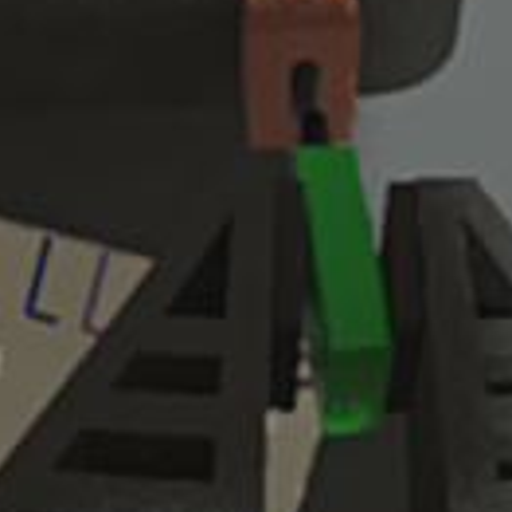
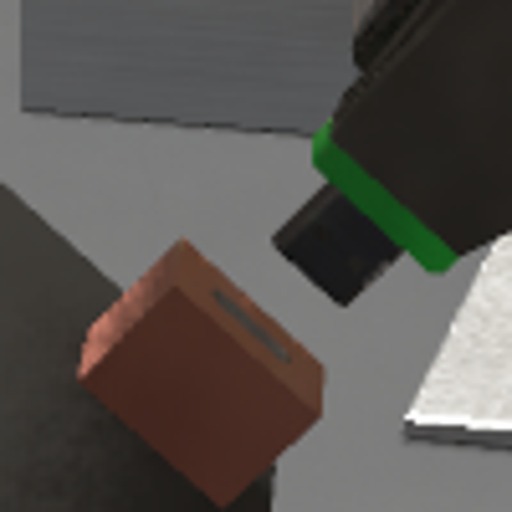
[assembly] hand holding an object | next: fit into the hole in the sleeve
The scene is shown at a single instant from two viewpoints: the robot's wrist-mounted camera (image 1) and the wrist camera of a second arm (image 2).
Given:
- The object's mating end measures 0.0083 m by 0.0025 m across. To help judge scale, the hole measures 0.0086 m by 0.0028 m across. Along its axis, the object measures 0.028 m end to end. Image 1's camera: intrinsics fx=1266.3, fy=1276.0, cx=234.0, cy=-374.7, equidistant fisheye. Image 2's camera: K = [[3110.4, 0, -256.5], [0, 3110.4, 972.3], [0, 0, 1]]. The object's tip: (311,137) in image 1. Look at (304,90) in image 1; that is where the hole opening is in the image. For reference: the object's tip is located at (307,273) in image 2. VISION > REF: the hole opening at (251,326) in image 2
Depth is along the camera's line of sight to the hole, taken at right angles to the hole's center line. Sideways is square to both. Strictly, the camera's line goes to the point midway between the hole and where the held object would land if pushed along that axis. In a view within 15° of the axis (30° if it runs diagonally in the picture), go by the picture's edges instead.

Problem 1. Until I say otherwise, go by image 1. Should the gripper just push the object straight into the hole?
Yes. It's lined up and straight, so push it straight in.
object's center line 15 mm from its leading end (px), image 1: (333,265)
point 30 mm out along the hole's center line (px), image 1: (347,351)
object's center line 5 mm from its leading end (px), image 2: (354,228)
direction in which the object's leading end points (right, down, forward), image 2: [-0.62, 0.58, 0.53]
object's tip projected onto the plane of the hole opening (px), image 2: (251,326)
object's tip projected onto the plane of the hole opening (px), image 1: (304,91)
